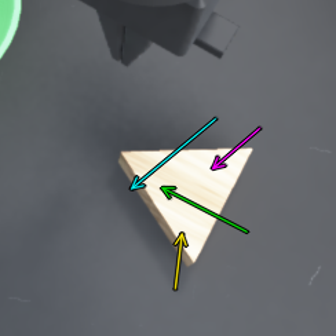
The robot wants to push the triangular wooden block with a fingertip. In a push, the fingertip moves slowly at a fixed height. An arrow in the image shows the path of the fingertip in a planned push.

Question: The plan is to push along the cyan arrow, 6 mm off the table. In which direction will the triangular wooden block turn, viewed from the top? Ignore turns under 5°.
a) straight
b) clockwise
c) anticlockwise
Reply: c
